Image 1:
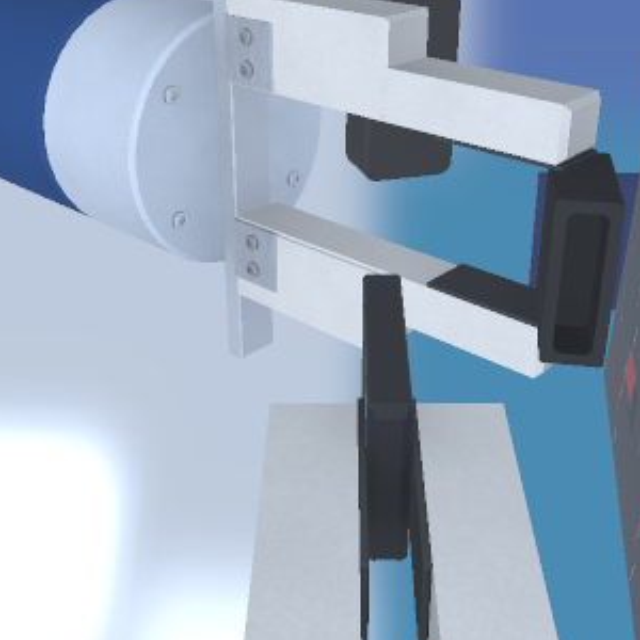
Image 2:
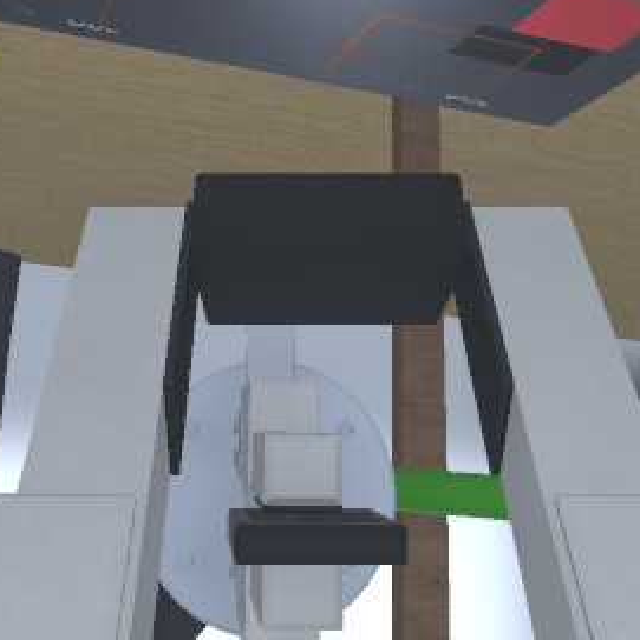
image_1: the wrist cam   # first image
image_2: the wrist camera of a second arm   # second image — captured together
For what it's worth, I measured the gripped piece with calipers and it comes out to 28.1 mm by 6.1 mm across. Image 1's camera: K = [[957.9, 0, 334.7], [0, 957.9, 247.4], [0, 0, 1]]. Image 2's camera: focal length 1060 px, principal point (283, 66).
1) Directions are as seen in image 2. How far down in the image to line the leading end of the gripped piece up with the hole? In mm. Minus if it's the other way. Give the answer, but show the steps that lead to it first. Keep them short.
Leading end at (322, 545), hole at (321, 283)
Gap along the axis ≈ 28.4 mm
Pushed straight in, it lands at (328, 532)
Its miss has a component of 247.8 px down in the image
Scale that way ≈ 7.14 px/mm
Offset = 247.8 / 7.14 = 34.7 mm
=> -34.7
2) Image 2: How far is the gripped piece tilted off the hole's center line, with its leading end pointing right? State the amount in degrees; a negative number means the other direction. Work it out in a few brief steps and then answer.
Leading end at (322, 545)
30 mm back along its center line: (304, 527)
If it were straight, that would be at (316, 555)
The difference has a component of 12.6 px left
At about 5.37 px/mm, that's 12.6 / 5.37 = 2.3 mm
Its tail end leans asin(2.3 / 30) = 4° that way, so its leading end points right
=> 4
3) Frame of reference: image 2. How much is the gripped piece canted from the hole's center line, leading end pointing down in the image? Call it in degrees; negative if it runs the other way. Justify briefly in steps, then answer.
Leading end at (322, 545)
30 mm back along its center line: (304, 527)
If it were straight, that would be at (316, 555)
The difference has a component of 27.6 px up in the image
At about 5.86 px/mm, that's 27.6 / 5.86 = 4.7 mm
Its tail end leans asin(4.7 / 30) = 9° that way, so its leading end points down in the image
=> 9
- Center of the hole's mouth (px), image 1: (580, 286)
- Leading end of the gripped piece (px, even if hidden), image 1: (380, 341)
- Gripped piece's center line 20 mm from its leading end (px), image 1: (384, 417)
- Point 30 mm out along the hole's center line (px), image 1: (592, 368)
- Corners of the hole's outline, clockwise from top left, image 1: (567, 212), (610, 215), (592, 356), (551, 352)
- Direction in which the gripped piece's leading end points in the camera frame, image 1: [0.01, -0.48, 0.88]
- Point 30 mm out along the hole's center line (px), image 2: (316, 331)
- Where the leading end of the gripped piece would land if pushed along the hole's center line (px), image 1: (398, 270)
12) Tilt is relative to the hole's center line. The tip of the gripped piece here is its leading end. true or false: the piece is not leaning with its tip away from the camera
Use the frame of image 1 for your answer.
true
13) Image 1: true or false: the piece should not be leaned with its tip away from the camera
false
